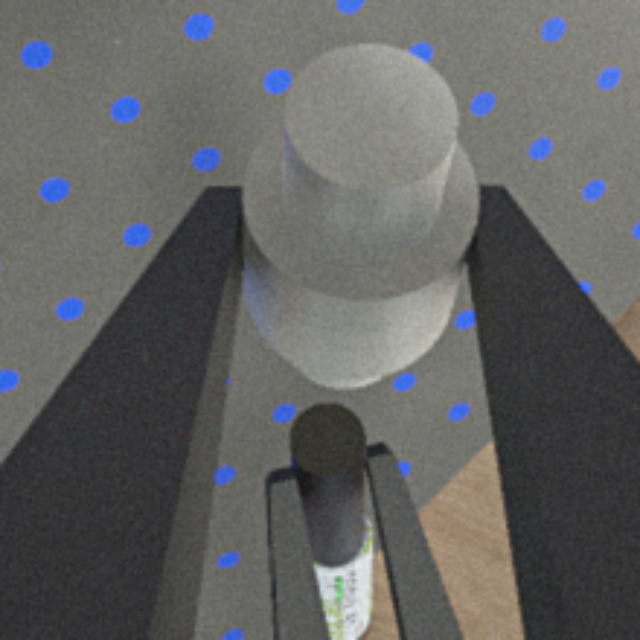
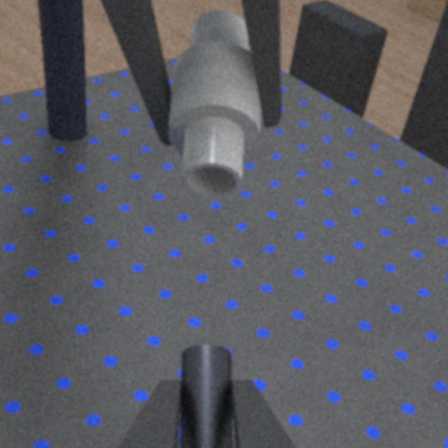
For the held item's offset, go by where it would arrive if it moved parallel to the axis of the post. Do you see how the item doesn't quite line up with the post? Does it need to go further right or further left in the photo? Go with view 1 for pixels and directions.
It needs to go further left.
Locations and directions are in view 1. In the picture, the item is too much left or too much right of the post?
Too much right
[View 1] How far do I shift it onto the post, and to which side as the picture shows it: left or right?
3.1 mm to the left
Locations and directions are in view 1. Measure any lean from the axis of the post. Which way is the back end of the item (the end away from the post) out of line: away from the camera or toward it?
Toward it
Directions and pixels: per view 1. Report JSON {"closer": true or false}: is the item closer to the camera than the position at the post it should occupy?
{"closer": true}
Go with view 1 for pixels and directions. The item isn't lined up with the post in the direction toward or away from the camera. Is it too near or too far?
Too near
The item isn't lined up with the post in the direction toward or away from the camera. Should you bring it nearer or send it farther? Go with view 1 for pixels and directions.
Farther
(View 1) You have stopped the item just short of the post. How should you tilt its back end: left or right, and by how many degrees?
Left, 3.5°
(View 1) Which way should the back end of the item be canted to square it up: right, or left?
It should be canted left.
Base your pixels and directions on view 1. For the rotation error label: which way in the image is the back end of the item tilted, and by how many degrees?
Right, 3.5°
